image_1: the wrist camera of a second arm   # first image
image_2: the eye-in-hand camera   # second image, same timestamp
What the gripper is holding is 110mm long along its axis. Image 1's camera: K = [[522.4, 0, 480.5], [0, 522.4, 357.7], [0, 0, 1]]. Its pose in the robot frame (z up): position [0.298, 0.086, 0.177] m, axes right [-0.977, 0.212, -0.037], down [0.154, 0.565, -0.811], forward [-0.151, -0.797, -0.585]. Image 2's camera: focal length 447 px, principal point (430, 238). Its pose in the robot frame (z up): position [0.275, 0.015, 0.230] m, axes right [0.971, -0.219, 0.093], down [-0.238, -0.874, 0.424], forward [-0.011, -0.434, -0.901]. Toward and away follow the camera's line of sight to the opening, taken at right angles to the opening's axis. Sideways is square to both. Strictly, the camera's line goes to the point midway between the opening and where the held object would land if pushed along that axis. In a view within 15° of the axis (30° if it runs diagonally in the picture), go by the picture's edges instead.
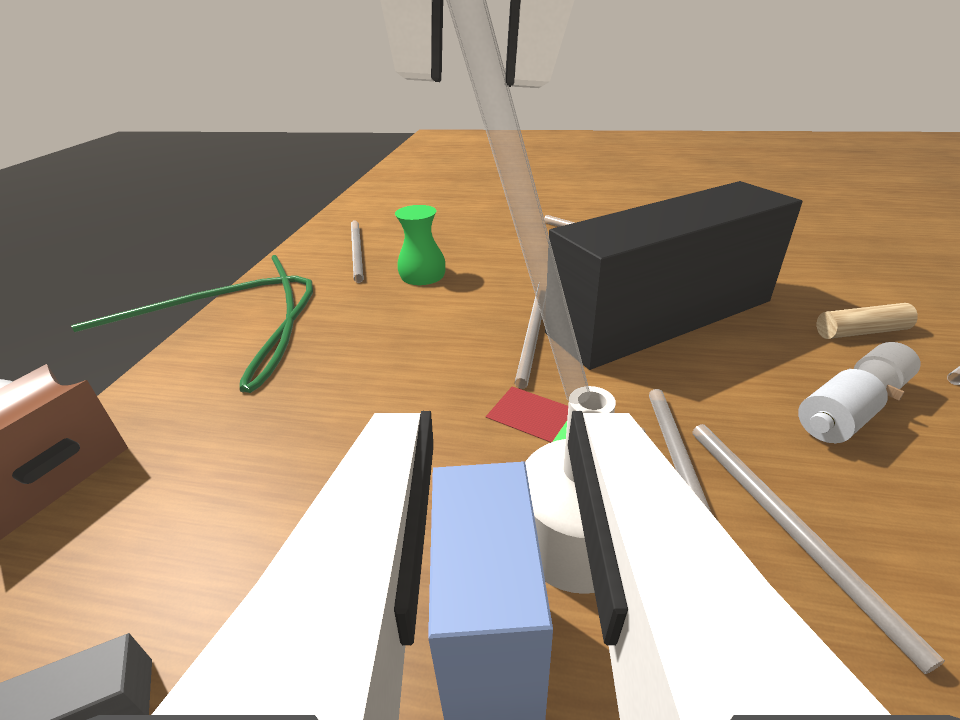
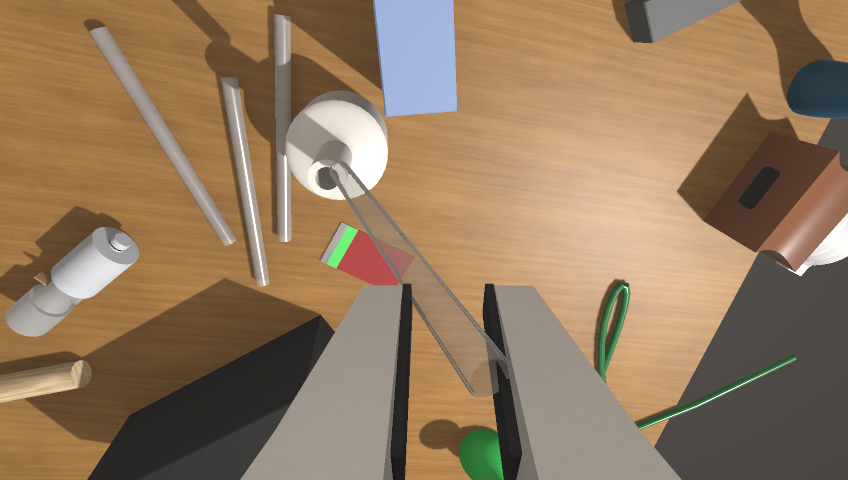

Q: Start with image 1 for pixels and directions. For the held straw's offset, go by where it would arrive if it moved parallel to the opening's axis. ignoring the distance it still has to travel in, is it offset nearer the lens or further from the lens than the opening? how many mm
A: nearer the lens, 5.8 mm
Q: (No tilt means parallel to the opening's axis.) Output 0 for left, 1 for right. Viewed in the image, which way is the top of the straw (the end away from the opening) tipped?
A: 0
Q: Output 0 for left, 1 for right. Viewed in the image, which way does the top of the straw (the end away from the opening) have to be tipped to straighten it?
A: 1
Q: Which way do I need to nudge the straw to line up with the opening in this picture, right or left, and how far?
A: Right, 4.2 mm
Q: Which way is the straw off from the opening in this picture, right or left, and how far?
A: Left, 4.2 mm
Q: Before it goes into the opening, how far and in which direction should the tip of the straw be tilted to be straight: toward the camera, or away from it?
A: 4° toward the camera
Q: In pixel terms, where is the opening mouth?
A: (592, 400)
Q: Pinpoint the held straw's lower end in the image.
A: (578, 395)
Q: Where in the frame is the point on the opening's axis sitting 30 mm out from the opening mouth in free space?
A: (601, 317)
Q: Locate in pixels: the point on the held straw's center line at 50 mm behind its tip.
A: (535, 244)
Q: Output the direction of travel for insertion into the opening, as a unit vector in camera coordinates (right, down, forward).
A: [0.04, 0.81, 0.58]
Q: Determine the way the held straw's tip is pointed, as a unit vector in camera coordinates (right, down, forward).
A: [0.31, 0.77, 0.56]
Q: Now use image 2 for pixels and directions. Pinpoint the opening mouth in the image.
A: (327, 178)
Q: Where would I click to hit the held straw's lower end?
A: (339, 170)
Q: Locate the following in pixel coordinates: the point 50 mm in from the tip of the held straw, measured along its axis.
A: (377, 222)
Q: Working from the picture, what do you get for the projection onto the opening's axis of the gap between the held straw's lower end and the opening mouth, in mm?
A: 6.2 mm
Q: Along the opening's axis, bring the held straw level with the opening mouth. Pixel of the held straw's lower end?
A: (341, 165)
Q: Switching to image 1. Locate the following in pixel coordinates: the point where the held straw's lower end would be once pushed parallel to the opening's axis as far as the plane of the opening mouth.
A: (576, 411)
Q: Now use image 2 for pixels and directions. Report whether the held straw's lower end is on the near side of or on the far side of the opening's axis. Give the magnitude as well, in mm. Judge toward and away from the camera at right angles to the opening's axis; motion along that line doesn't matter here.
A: near side, 6.5 mm
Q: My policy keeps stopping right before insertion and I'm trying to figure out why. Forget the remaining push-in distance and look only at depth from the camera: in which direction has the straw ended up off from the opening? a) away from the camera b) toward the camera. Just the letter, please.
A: b
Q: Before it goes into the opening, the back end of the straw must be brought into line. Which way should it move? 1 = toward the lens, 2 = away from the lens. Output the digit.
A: 2
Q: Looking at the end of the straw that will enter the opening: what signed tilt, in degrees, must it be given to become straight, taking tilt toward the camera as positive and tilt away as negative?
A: 7°
